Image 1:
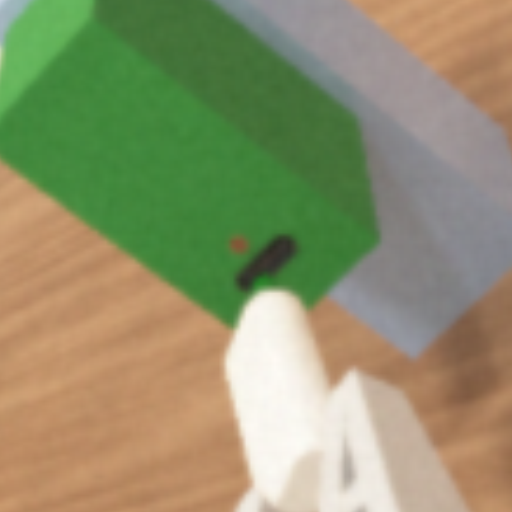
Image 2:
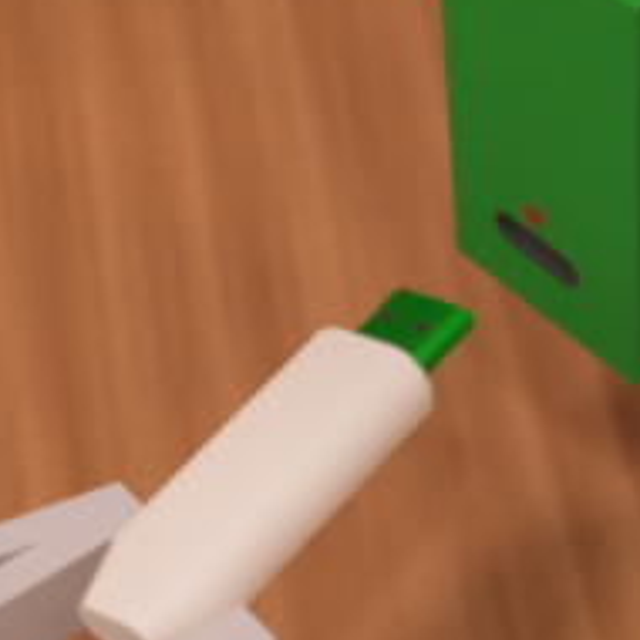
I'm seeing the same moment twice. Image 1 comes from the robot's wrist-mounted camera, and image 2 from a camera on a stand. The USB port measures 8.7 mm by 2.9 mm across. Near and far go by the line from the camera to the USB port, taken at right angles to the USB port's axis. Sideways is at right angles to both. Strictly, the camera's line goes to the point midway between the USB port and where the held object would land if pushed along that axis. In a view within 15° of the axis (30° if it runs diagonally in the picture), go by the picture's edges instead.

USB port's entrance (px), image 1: (266, 264)
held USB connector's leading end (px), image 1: (255, 307)
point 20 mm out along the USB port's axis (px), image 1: (273, 360)
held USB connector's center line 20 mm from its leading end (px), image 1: (281, 397)
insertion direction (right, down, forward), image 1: [-0.09, -0.41, 0.91]
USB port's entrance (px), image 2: (536, 249)
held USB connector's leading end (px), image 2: (436, 306)
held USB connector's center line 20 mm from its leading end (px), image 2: (266, 482)
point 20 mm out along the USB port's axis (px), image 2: (349, 396)
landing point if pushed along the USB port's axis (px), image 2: (530, 232)
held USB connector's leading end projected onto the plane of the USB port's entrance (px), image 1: (253, 259)

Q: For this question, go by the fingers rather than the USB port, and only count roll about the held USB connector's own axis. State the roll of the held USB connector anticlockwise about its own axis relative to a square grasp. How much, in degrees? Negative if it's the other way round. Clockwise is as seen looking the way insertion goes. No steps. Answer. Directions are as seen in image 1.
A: 9

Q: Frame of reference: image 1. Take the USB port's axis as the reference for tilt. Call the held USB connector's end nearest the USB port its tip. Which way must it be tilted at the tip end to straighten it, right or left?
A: right

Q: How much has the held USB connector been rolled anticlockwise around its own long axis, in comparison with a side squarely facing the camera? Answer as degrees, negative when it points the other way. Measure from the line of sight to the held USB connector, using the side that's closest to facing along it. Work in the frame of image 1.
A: -35

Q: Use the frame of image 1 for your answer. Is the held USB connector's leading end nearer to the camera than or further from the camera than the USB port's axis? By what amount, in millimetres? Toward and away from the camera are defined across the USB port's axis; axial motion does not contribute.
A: 1 mm nearer

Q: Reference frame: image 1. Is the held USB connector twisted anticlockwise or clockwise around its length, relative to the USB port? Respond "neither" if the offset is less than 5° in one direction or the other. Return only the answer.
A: anticlockwise

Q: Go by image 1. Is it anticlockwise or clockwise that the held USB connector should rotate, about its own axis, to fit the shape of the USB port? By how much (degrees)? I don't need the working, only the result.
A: 20° clockwise

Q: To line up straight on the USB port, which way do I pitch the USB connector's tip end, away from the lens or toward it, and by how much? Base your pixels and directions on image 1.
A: Toward the lens, 5°

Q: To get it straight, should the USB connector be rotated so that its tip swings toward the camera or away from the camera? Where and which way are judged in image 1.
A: Toward the camera

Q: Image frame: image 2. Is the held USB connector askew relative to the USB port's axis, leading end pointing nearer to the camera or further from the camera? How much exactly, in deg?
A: 3° further

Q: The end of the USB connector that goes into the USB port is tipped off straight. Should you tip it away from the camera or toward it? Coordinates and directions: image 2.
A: toward
